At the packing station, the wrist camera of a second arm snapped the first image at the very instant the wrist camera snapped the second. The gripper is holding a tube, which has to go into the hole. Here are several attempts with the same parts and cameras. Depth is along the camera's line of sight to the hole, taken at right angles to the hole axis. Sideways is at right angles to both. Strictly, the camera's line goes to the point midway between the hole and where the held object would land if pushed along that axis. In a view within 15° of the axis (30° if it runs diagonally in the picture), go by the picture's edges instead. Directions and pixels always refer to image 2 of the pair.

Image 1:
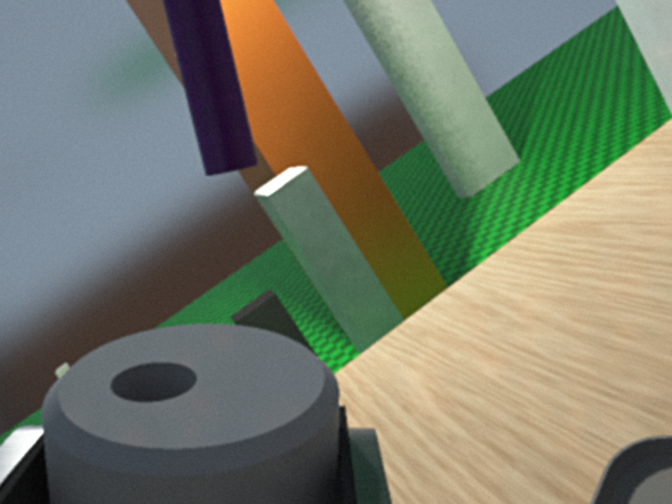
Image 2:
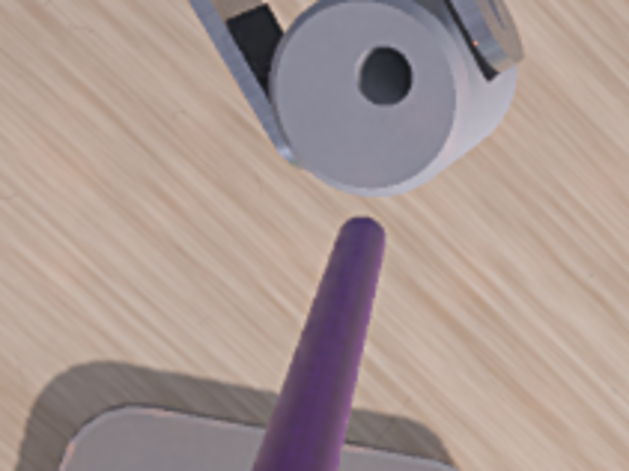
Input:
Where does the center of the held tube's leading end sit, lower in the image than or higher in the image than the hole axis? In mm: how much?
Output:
26.0 mm lower
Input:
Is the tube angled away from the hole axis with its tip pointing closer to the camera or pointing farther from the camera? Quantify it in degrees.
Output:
12.7° farther
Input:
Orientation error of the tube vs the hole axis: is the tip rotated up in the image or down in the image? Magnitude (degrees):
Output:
7.4° up
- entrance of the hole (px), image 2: [383, 76]

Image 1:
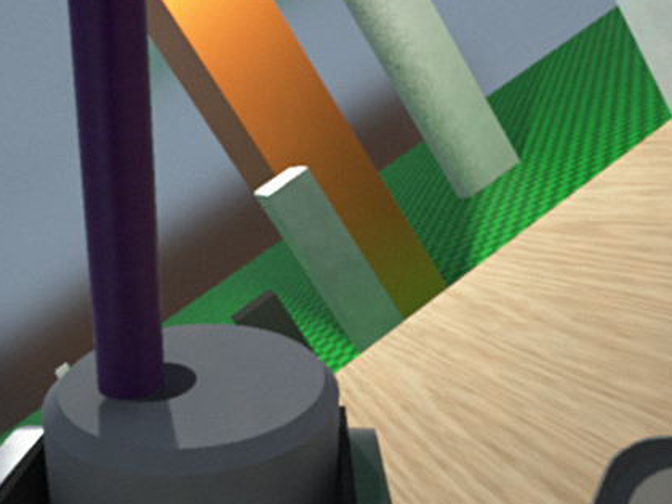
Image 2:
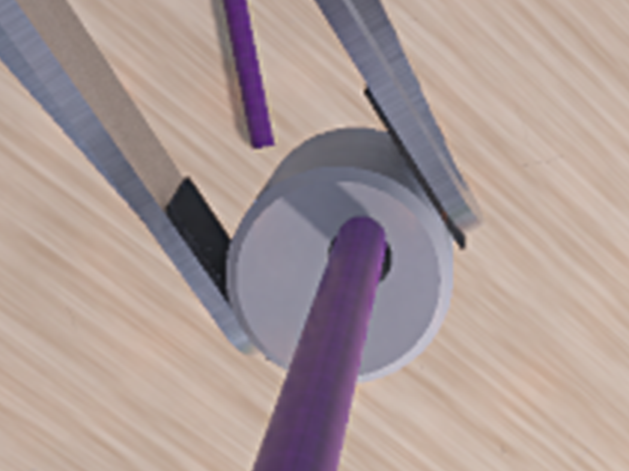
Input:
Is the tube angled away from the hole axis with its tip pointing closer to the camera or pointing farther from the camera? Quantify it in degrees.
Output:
0.0°
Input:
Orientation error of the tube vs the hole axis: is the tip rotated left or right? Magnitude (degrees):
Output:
0.0°
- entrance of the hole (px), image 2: [359, 258]

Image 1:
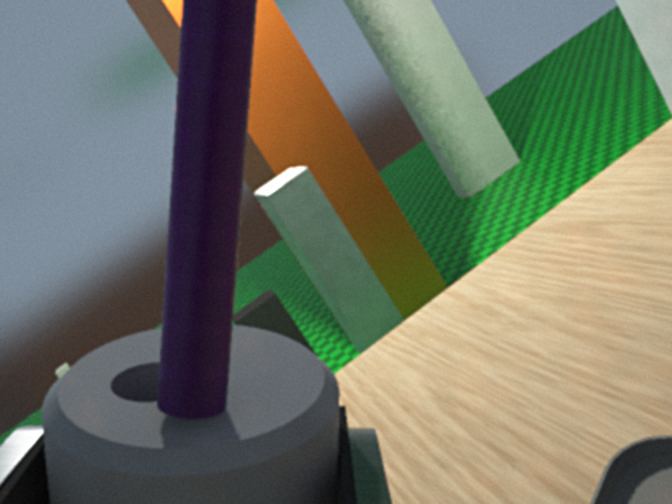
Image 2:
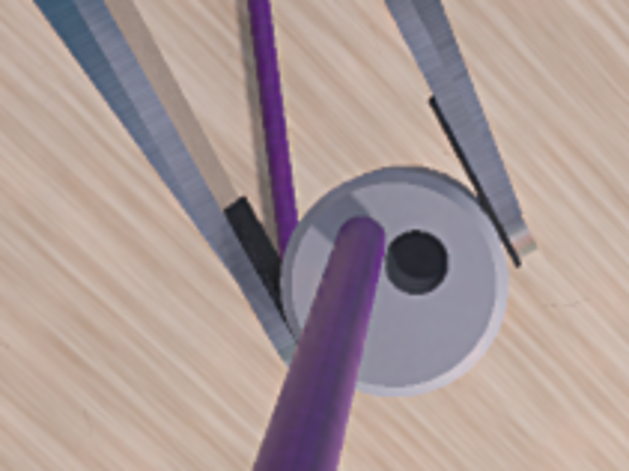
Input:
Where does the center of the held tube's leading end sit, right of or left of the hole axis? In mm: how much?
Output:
10.6 mm left
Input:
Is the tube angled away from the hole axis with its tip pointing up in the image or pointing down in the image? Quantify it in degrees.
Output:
10.0° up
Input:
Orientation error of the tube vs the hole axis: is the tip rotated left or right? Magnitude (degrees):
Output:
0.4° left
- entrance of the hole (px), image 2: [416, 262]
